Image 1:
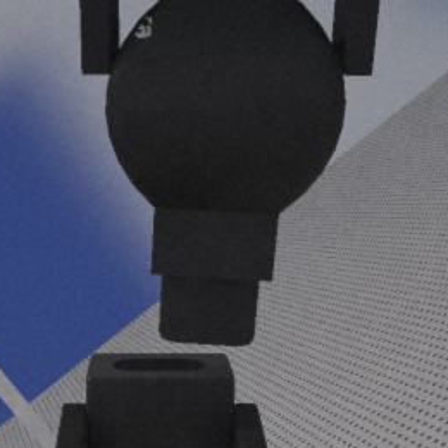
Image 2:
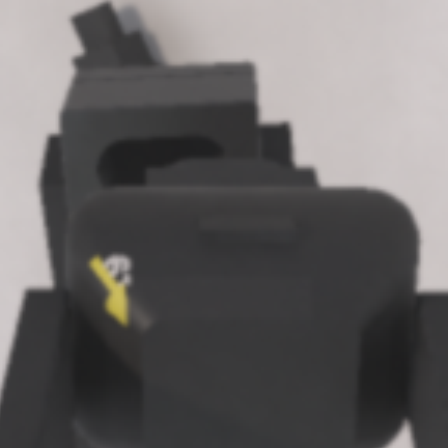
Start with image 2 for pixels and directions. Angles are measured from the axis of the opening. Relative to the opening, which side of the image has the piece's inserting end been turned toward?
Left

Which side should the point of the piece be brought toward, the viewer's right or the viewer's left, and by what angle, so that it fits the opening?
The viewer's right, 3°

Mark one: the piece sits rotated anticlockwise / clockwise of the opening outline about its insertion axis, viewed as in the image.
clockwise

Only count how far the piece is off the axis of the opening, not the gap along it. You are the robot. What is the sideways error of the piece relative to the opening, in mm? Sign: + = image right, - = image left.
+9.7 mm

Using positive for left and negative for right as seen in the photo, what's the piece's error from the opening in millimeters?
-9.7 mm

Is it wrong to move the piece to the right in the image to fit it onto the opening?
Yes
